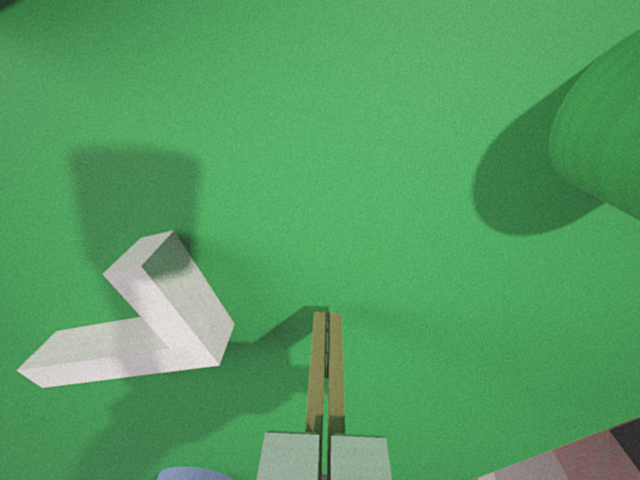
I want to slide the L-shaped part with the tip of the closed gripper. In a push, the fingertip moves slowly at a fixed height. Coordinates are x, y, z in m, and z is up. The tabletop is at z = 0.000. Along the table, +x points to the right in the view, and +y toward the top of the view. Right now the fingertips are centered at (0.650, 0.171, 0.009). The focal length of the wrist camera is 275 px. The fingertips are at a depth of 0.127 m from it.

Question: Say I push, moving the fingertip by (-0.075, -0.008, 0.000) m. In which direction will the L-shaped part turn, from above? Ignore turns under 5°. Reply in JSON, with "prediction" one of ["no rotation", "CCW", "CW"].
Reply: {"prediction": "no rotation"}
